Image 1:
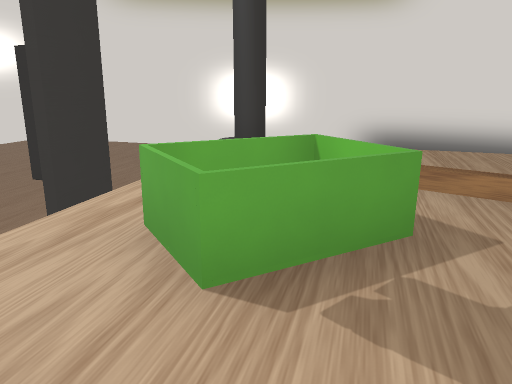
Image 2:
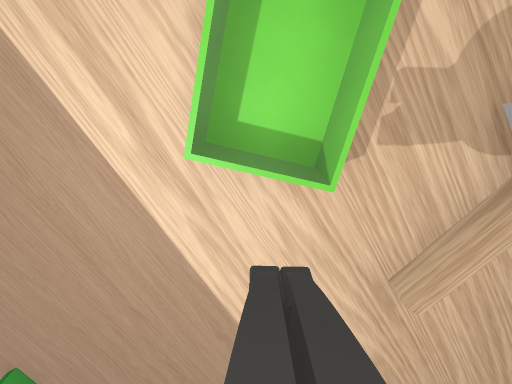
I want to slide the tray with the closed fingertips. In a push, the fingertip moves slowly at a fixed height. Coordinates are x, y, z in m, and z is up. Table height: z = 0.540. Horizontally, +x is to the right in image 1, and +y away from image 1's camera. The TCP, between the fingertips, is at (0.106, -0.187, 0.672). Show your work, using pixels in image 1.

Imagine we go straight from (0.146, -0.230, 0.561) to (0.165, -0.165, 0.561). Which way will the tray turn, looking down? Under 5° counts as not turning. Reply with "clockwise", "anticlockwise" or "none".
Center of mass: (274, 200)
Path: (208, 261) to (257, 211)
Looking along the push, its line passes 0.002 m left of the center of mass.
The fingertip meets that side 46° from head-on, so it slides along it, and the force ends up left of the center of mass.
That turns it clockwise.
Answer: clockwise
